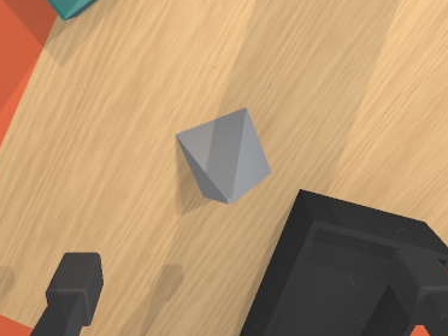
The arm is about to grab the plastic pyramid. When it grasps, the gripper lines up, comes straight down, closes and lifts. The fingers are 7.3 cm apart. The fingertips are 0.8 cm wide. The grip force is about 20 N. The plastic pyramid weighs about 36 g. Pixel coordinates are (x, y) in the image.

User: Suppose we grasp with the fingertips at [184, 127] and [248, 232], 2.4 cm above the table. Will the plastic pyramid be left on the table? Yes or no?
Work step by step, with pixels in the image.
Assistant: Way in: clear.
The fingers overlap it by 2.9 cm from their tips.
Width at the pads: 2.7 cm
Once gripped, the pads press on it about 20° from head-on.
Weight: about 36 g
Center of mass: [225, 164], 0.7 cm horizontally from the middle of where it's gripped
The pads can hold that.
Answer: No
